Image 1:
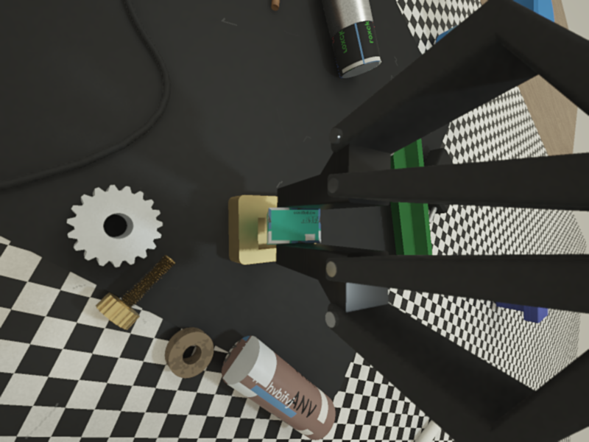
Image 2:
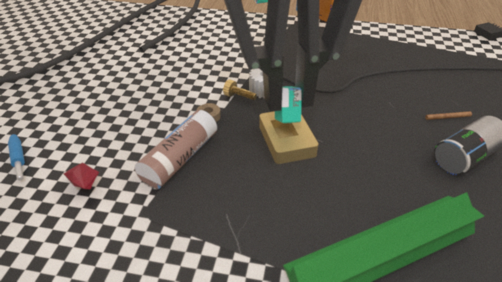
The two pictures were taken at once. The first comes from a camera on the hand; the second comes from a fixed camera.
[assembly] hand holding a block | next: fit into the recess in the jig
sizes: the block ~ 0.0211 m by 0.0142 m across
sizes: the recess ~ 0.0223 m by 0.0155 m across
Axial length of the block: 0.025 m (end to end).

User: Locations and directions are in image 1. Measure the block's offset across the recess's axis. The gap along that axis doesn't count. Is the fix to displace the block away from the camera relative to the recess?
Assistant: No

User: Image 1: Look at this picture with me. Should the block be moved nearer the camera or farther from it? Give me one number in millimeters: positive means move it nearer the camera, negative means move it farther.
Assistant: +1.5 mm

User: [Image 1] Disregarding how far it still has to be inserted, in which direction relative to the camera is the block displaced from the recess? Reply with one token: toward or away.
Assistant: away

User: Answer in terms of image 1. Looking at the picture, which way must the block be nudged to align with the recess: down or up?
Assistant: Down

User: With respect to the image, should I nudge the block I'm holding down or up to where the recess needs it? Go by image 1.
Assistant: down

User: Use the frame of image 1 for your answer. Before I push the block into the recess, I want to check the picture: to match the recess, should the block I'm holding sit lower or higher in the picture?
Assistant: lower

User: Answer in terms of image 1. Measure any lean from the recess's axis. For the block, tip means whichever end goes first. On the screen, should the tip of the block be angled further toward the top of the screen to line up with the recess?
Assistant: Yes

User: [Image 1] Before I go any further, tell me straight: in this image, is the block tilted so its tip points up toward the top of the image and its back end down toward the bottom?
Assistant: No

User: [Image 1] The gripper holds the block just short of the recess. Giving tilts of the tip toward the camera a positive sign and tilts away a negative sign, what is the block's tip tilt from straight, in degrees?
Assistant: -29.9°
